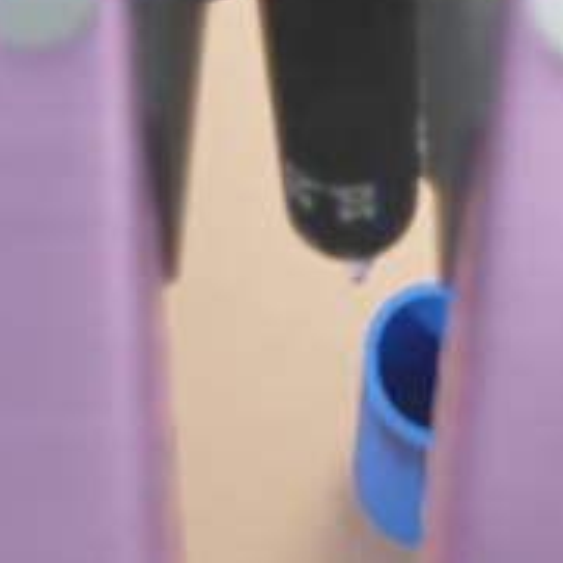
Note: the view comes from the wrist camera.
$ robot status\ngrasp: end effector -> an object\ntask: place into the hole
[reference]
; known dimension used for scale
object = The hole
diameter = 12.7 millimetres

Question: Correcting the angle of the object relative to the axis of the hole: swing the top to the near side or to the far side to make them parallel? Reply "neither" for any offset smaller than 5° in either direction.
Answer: neither
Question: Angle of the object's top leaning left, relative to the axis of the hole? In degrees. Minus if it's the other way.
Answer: +3.9
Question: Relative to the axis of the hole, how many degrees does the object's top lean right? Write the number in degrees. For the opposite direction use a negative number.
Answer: -3.9
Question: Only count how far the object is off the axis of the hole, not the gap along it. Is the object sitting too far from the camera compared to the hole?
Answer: Yes
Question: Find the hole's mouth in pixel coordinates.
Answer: (437, 360)
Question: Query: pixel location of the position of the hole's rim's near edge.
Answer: (430, 432)
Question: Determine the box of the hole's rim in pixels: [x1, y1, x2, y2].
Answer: [374, 294, 501, 433]
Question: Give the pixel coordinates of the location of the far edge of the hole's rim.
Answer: (444, 295)
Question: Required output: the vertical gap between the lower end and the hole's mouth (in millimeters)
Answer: 11.7
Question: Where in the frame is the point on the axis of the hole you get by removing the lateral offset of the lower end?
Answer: (447, 307)
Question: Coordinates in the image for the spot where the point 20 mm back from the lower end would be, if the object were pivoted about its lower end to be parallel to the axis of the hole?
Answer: (366, 169)
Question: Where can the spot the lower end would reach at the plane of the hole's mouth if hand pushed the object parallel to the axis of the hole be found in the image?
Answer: (353, 332)
